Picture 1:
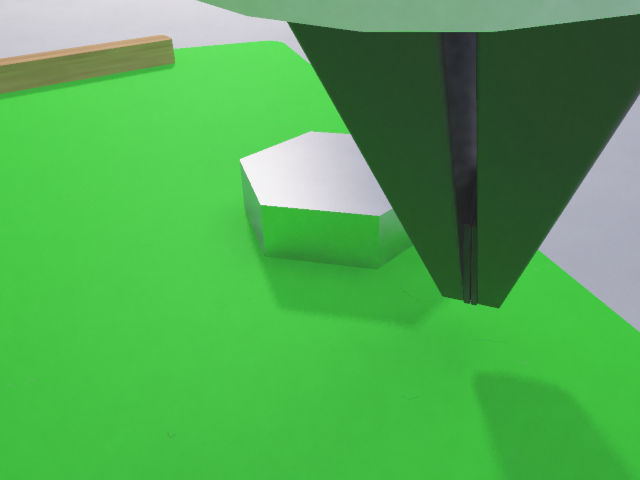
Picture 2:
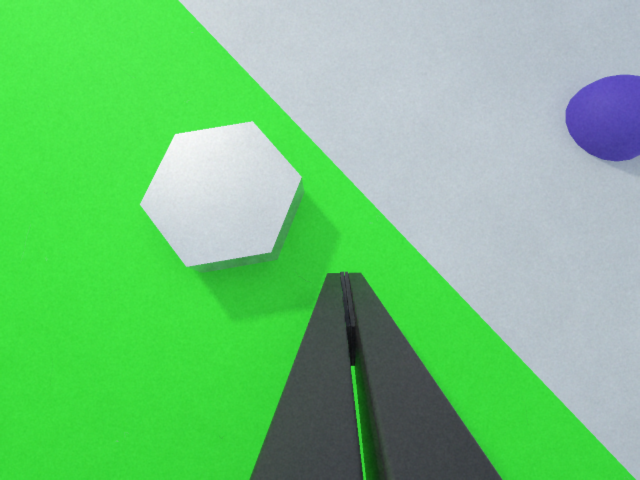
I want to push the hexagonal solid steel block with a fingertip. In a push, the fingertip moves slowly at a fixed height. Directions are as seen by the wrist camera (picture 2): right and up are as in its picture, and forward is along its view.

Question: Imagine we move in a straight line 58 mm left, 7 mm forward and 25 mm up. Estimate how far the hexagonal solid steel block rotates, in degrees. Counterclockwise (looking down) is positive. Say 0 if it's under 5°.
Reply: -28

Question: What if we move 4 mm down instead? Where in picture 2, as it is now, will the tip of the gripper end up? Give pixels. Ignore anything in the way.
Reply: (344, 297)

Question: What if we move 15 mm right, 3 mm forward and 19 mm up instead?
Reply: (376, 243)
